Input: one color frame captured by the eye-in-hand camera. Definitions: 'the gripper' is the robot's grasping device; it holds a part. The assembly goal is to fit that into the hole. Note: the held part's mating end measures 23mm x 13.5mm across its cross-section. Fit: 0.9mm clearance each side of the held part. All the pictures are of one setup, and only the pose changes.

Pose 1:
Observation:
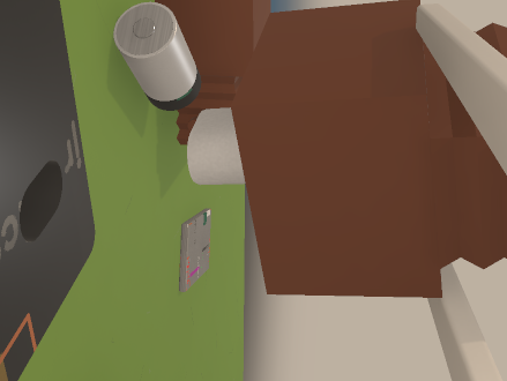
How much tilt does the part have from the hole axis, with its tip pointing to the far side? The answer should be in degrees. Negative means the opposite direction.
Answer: +4

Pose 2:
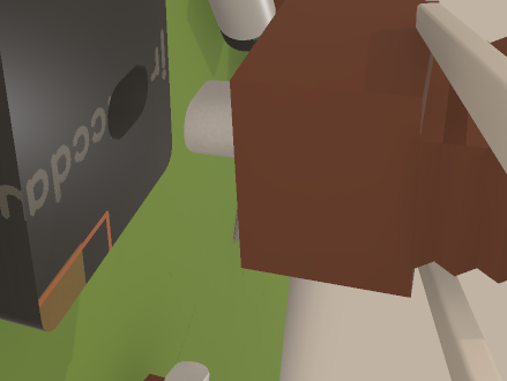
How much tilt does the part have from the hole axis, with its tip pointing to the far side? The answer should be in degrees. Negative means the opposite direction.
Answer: +2

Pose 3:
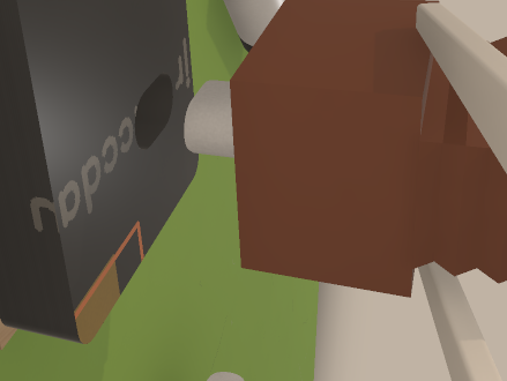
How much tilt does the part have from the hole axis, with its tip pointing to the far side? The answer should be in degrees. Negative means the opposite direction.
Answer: 0

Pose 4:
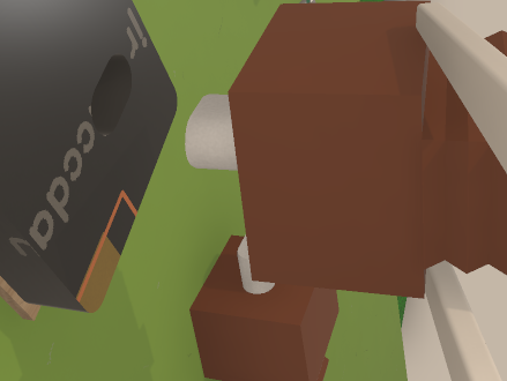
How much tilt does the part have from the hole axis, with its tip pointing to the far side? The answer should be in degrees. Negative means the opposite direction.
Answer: -5

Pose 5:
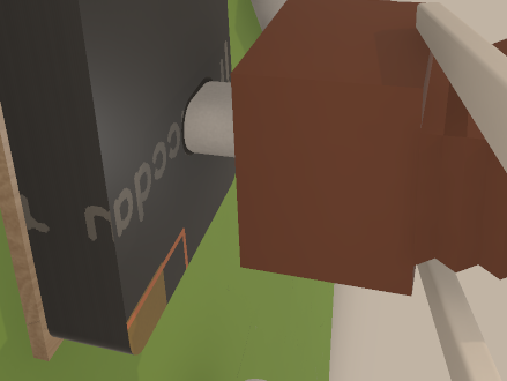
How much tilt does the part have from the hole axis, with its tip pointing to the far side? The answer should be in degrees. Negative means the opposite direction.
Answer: 0

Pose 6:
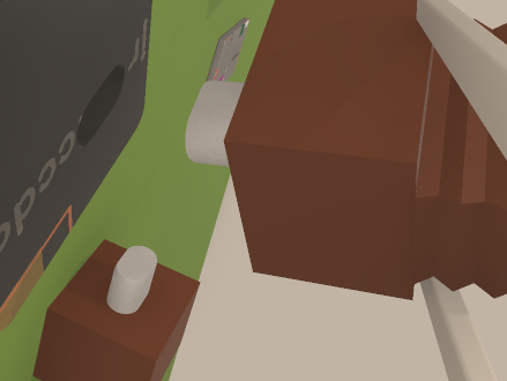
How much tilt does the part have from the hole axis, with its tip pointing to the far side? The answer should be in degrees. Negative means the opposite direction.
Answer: +9

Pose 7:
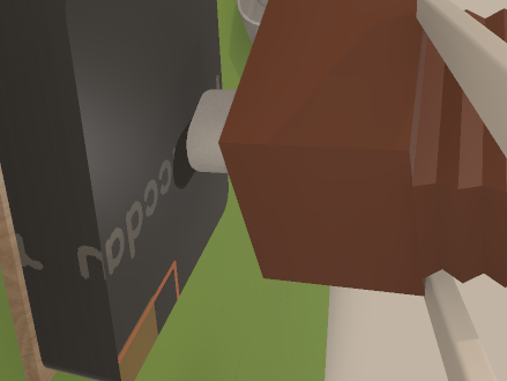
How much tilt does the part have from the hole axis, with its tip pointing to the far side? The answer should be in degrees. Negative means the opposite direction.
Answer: +3

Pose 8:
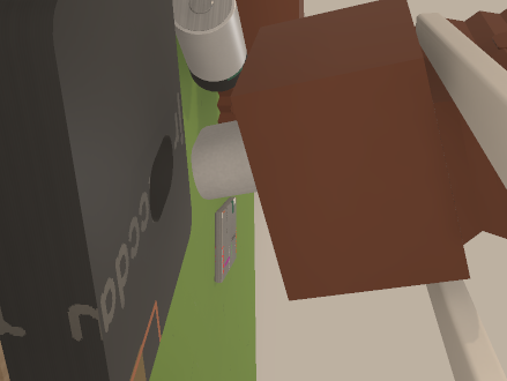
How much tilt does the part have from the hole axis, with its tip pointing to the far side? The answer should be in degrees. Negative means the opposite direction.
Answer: +7
